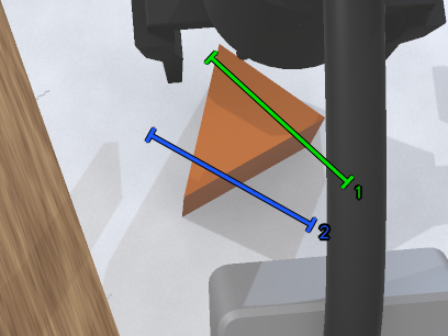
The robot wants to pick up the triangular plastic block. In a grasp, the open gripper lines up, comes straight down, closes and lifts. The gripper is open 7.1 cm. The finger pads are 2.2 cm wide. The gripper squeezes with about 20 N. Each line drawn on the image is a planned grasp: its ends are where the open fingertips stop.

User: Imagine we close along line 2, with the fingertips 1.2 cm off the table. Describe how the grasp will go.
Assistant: It's held firmly, and lifts cleanly.
